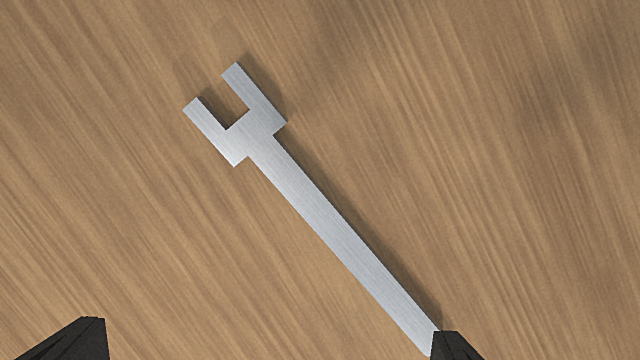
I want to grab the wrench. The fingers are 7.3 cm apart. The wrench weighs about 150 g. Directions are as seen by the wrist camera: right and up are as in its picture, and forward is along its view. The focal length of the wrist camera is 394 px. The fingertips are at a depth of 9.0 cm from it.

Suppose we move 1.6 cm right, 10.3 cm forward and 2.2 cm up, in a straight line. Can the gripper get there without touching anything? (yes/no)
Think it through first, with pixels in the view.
Path of the gripper's tip: (269, 356) to (329, 216)
Height above the table: 9.1 cm to -1.5 cm
After 9.2 cm, a finger hits the table at (408, 212).
Answer: no

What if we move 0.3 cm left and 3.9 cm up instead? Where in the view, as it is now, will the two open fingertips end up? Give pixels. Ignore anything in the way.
(97, 181) and (416, 193)
